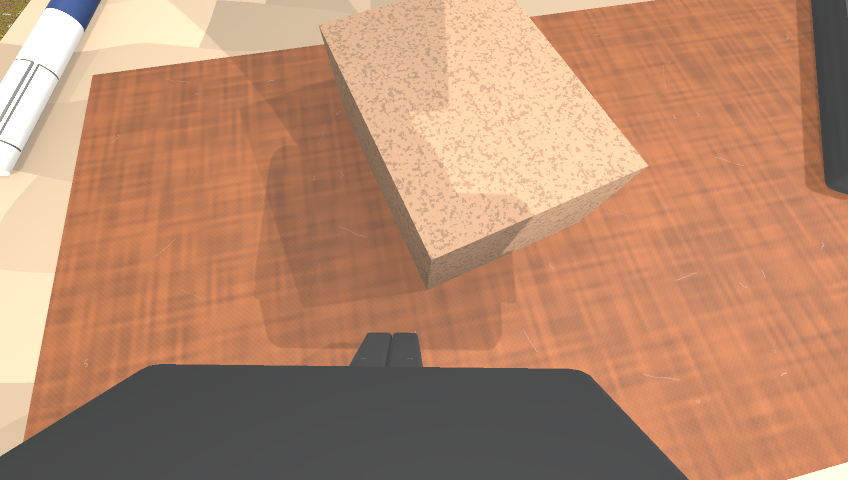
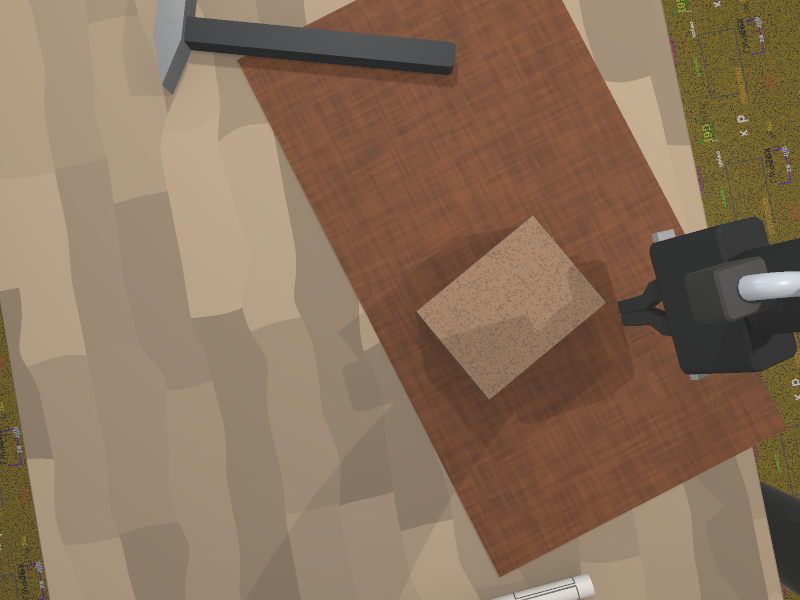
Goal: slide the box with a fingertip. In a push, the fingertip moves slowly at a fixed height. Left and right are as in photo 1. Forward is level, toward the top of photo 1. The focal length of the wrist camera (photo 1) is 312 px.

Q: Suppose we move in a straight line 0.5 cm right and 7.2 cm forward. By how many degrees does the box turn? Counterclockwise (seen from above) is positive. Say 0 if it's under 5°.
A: 0

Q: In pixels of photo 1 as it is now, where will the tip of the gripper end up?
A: (408, 183)

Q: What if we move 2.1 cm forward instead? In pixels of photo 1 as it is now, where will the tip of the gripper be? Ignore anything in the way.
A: (393, 295)

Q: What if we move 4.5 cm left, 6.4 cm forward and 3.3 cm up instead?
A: (265, 157)

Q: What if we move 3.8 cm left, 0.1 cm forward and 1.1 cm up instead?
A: (281, 343)
